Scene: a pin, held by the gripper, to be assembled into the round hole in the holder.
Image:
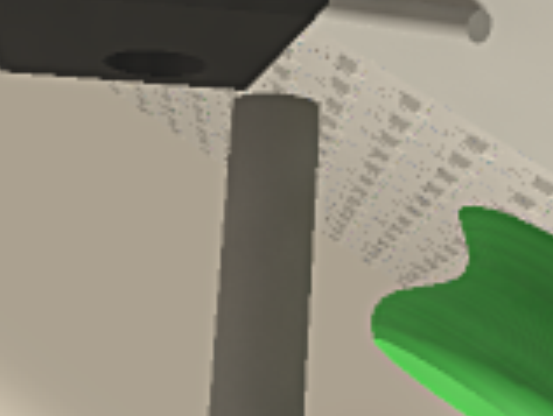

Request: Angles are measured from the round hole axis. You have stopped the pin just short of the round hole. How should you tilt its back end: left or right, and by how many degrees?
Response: Right, 2°
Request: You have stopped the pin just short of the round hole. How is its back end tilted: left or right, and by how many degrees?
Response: Left, 2°
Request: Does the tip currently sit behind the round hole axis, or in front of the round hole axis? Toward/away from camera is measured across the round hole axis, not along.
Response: Behind
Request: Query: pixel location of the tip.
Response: (276, 104)
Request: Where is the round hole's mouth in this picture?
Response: (155, 64)
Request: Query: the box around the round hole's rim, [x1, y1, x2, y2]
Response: [103, 50, 207, 76]
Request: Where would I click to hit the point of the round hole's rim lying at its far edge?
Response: (158, 76)
